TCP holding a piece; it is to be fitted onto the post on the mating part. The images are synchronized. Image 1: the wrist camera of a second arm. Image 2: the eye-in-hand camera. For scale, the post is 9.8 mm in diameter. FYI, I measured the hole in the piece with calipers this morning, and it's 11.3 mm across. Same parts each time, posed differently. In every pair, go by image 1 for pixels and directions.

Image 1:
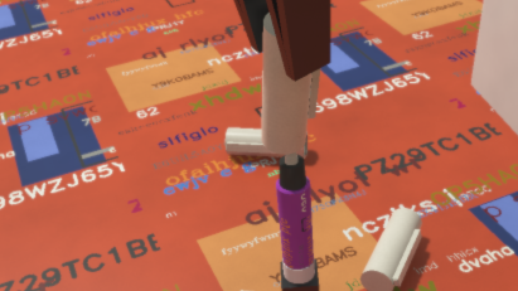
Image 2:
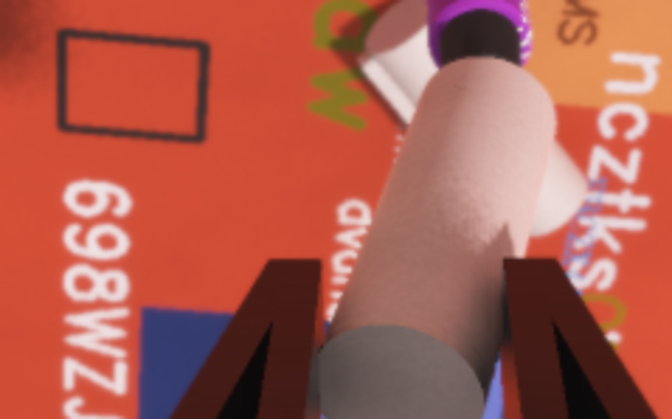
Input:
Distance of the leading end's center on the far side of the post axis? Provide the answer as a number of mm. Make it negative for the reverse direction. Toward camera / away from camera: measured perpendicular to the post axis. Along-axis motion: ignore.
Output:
-1
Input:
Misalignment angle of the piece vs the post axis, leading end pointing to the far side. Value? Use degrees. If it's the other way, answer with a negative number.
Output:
11
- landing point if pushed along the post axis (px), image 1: (284, 148)

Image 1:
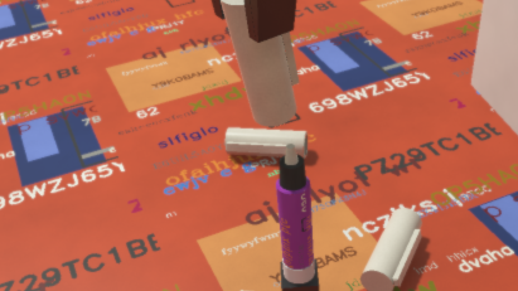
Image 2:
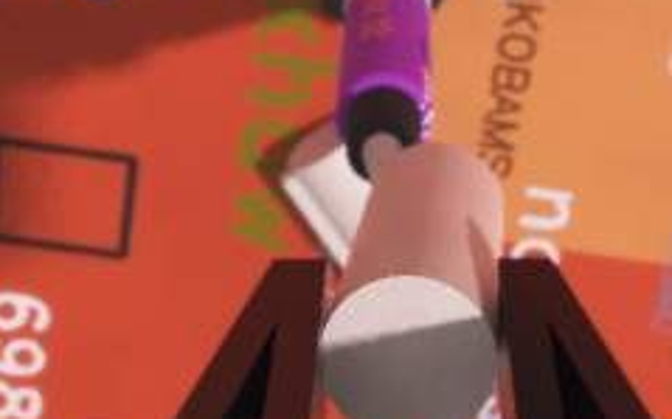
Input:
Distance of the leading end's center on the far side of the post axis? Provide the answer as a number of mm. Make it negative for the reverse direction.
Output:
5
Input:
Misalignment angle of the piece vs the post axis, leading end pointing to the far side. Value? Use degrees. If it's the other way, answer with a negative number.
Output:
9
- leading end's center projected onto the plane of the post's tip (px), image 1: (277, 139)

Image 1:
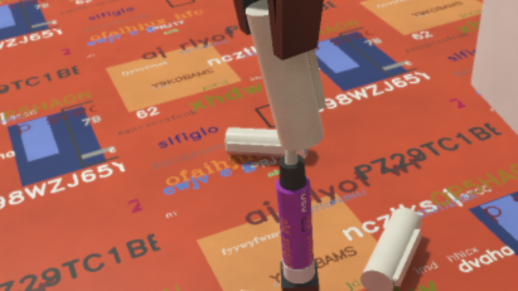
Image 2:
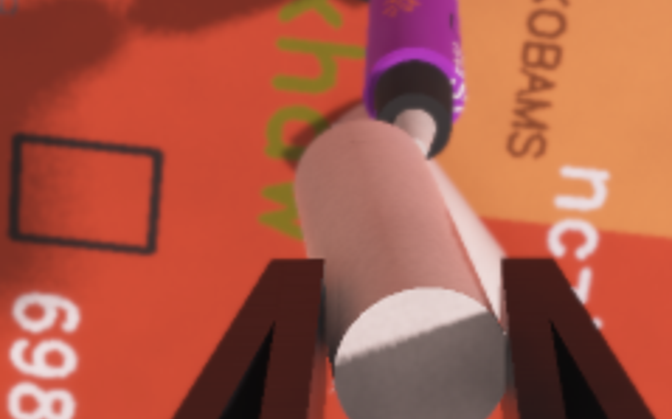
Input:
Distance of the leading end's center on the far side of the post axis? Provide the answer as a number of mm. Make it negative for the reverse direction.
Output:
-4
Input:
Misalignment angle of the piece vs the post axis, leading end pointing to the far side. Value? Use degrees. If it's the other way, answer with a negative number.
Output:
-4
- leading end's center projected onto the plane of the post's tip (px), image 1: (302, 152)

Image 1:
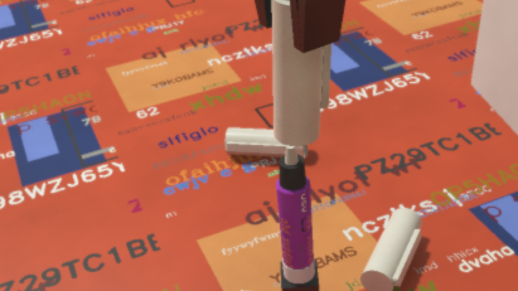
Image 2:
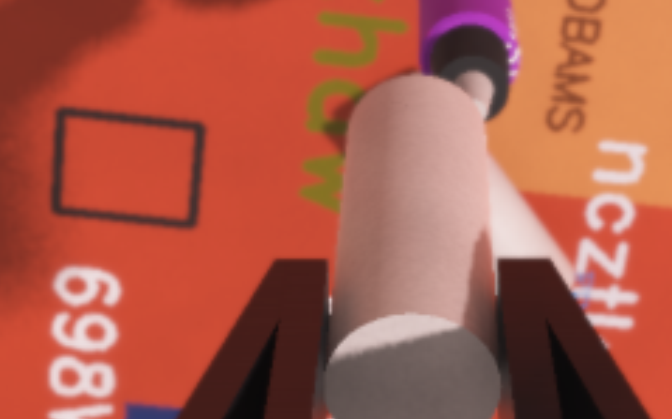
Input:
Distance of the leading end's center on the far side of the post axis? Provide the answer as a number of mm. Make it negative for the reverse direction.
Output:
-6
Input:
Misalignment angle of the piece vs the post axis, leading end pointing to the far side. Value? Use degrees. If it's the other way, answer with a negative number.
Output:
-1
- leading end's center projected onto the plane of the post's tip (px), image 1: (298, 156)

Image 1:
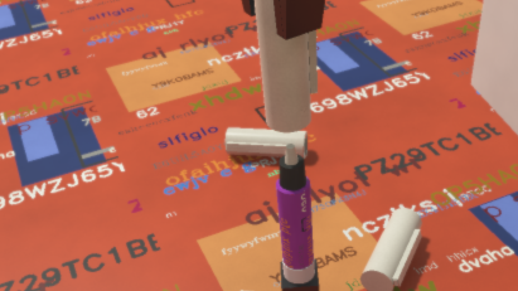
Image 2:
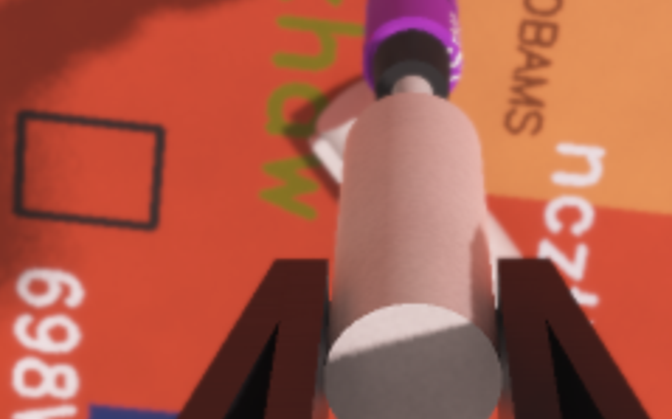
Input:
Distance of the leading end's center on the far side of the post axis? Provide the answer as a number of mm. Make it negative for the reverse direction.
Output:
0
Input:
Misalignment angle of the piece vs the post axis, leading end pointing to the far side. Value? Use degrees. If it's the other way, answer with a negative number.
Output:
0
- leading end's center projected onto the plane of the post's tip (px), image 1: (290, 146)
